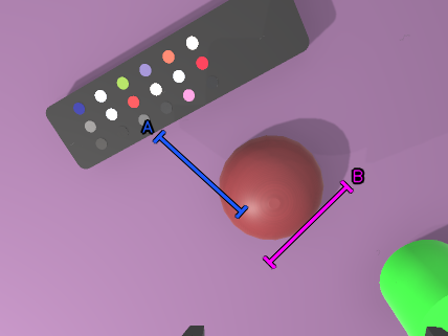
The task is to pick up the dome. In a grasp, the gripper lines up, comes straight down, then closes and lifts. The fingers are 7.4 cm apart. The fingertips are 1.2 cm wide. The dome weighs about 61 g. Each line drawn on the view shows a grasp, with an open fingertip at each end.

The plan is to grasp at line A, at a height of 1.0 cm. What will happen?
A finger hits the dome on the way in.
